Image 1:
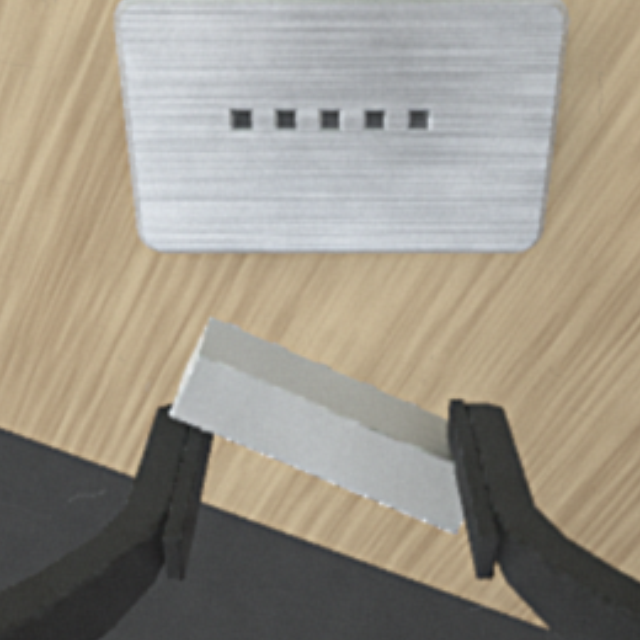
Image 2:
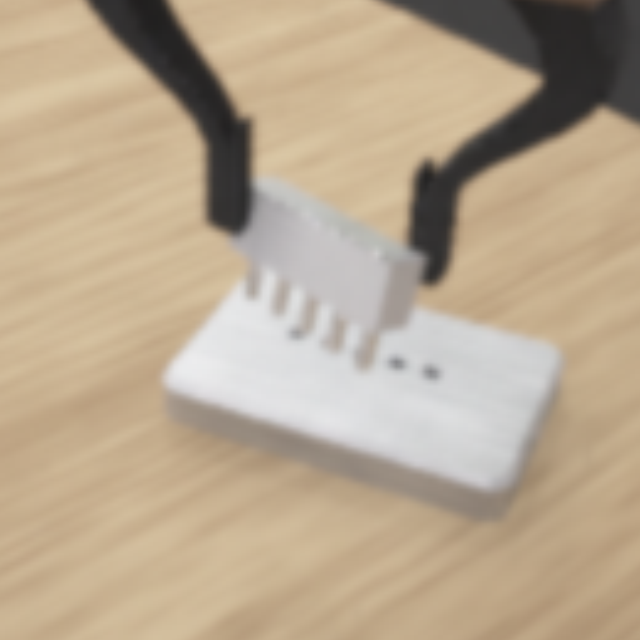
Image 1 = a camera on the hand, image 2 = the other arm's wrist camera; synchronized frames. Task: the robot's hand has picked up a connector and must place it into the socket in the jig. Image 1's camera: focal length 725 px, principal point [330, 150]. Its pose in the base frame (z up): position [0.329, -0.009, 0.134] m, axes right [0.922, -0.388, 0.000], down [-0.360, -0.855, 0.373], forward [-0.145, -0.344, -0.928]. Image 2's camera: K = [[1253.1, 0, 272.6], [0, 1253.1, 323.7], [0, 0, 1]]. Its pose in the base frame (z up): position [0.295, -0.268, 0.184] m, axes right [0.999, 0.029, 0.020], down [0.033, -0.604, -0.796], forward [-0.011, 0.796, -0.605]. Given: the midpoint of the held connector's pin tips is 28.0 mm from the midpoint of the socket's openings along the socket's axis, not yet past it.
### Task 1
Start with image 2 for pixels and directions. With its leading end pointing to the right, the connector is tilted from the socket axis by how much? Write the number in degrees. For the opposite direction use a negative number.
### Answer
-8.3
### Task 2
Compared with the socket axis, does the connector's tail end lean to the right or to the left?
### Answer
Right
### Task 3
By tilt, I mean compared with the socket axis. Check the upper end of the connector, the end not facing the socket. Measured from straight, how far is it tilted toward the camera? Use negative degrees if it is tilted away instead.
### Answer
-13.6°
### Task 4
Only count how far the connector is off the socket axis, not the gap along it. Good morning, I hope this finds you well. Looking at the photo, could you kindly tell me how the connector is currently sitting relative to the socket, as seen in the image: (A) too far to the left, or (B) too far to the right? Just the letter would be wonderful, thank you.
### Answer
A
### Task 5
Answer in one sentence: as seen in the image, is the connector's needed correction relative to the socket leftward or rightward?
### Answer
Its needed correction is rightward.
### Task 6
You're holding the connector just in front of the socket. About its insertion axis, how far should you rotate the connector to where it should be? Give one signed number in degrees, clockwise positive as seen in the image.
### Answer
-25.9°
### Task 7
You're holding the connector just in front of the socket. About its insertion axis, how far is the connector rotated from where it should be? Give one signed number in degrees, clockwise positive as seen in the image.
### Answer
+25.9°
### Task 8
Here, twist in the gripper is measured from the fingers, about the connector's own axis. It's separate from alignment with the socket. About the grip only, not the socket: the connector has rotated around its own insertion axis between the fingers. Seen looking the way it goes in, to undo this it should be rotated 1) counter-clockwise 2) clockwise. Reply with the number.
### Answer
1
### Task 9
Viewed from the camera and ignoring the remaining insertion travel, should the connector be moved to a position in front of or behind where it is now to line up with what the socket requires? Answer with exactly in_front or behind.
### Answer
behind
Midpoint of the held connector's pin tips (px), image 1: [322, 371]
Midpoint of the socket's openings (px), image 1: [330, 120]
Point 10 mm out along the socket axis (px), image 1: [330, 140]
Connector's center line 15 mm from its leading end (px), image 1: [327, 415]
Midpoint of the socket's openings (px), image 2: [363, 352]
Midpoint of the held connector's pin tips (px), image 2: [304, 332]
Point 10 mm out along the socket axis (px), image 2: [366, 316]
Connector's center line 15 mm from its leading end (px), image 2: [319, 259]
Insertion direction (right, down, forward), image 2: [-0.02, 0.80, 0.60]
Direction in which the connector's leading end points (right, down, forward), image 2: [-0.18, 0.90, 0.40]
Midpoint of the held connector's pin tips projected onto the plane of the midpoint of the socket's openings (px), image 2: [299, 440]
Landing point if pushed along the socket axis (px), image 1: [323, 278]
